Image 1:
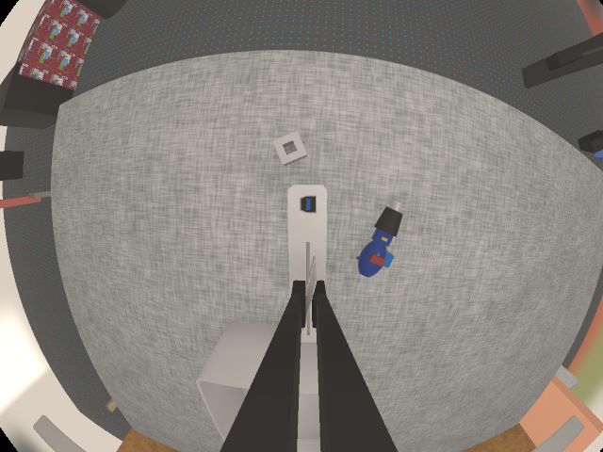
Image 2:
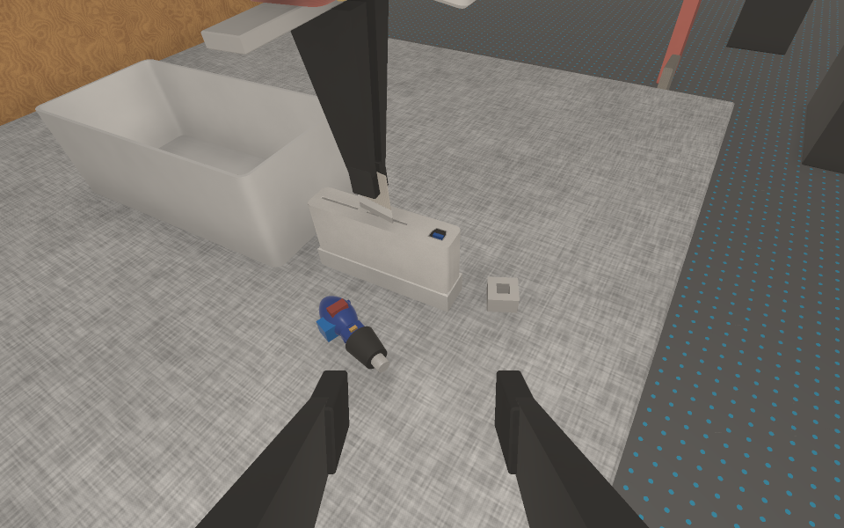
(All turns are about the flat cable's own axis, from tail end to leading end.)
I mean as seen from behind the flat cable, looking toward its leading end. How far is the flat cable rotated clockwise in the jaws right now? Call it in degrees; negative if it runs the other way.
12
